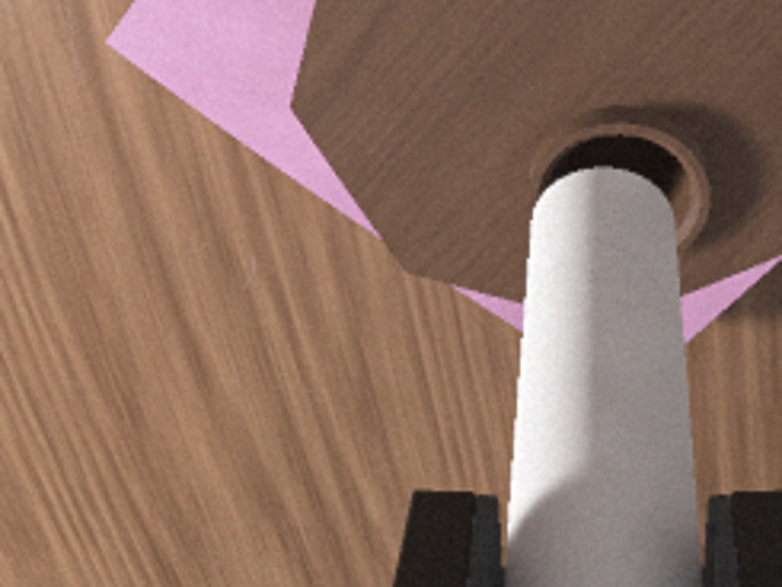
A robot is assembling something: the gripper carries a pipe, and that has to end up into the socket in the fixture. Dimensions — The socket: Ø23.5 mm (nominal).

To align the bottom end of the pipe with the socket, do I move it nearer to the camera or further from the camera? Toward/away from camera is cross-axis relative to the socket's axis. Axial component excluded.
further
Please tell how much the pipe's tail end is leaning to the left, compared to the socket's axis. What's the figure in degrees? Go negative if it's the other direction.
0
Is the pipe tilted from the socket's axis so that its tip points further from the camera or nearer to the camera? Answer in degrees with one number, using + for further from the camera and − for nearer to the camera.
0
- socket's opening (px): (619, 201)
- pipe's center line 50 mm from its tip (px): (603, 471)
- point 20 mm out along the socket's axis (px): (620, 276)
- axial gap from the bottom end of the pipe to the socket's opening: 18 mm
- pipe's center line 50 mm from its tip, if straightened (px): (603, 471)
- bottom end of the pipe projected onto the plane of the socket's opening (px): (603, 162)
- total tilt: 0°
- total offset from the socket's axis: 8 mm
